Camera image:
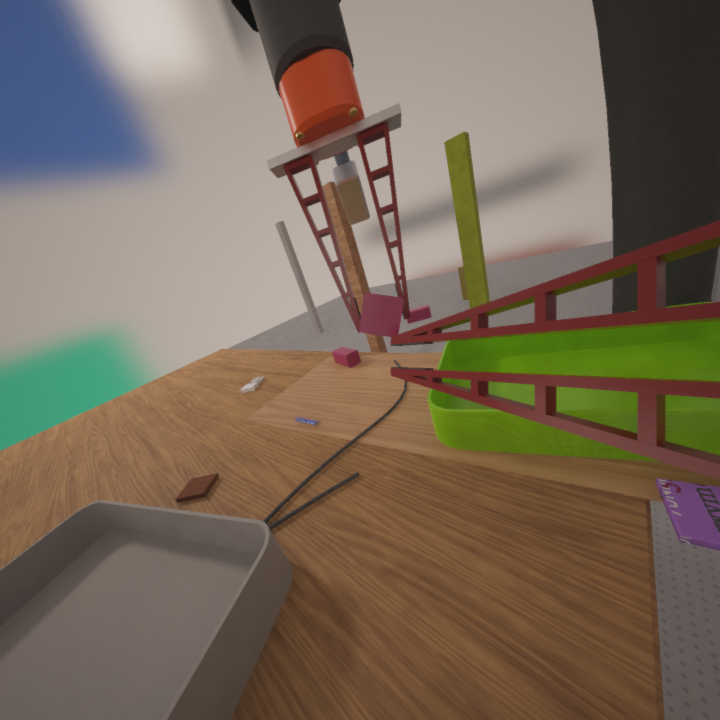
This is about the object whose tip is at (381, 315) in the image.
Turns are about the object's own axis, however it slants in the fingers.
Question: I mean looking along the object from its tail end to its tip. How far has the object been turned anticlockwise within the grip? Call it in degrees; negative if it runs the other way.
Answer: 24.4

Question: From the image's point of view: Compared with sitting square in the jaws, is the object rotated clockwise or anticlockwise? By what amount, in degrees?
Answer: clockwise, 24.4°

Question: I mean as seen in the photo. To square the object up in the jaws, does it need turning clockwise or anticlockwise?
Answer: anticlockwise
